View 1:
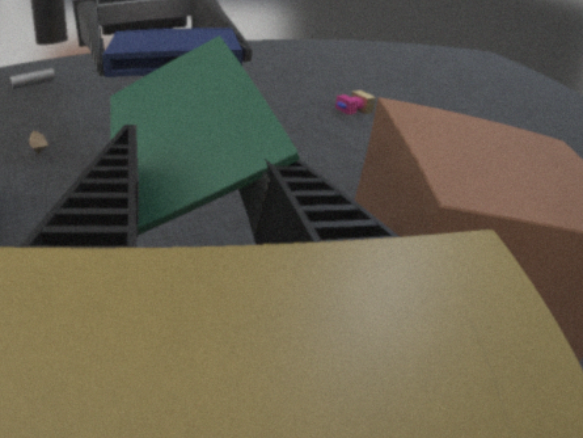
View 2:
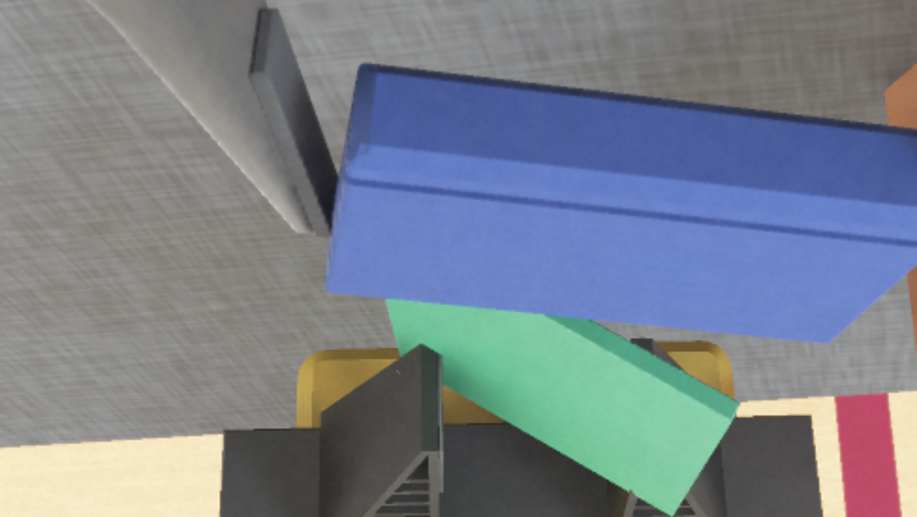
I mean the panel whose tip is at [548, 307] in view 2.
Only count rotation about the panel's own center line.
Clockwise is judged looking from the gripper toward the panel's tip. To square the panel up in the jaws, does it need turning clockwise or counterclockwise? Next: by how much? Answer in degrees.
32° clockwise
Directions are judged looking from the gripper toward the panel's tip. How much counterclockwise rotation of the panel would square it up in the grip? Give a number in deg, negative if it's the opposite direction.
-32
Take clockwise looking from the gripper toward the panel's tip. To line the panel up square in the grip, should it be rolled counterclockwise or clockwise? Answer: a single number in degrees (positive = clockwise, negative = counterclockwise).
32
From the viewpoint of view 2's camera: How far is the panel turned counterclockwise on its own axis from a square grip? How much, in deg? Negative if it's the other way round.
-32
